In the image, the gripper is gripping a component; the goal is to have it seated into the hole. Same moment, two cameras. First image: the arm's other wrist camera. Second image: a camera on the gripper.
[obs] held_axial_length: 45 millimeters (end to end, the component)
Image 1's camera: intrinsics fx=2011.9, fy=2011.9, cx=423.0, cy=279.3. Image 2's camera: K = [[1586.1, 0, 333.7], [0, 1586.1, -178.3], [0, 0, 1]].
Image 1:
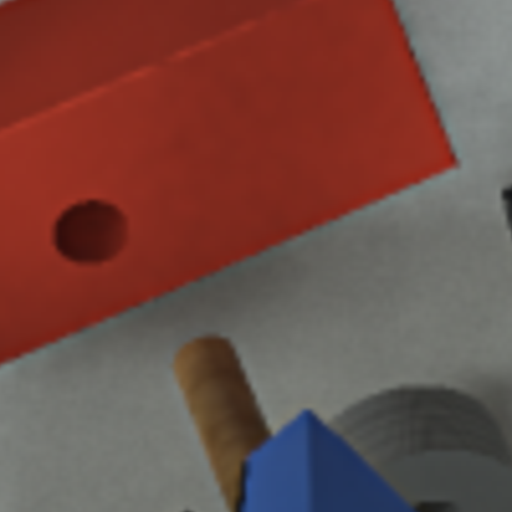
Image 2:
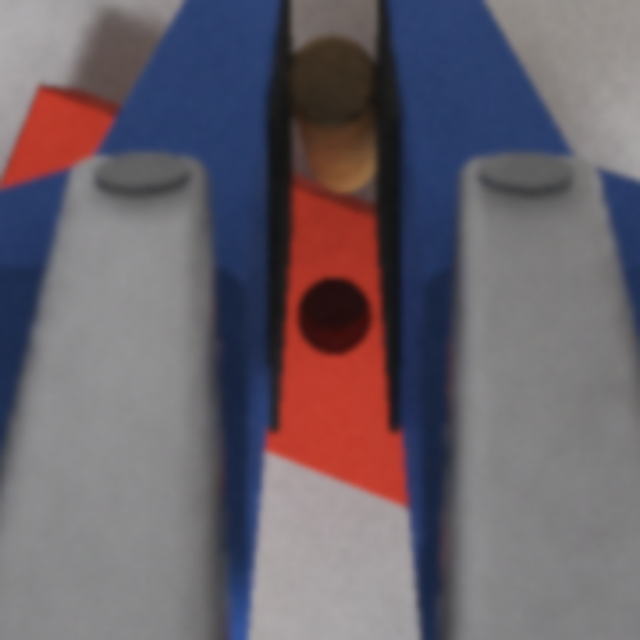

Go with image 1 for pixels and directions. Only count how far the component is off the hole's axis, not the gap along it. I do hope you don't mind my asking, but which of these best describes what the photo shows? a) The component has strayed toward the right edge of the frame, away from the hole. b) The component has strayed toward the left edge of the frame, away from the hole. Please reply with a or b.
a
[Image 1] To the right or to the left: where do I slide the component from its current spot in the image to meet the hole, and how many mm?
To the left, 8 mm
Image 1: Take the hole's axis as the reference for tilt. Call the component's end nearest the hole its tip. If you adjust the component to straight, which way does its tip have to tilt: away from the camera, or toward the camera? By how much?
Away from the camera, 6 degrees
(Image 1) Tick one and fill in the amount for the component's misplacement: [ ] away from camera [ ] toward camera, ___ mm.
Away from camera, 13 mm
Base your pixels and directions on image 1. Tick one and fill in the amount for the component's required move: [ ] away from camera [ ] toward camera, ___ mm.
Toward camera, 13 mm
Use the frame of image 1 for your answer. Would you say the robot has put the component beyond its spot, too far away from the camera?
Yes
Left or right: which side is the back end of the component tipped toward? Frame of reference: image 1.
Right
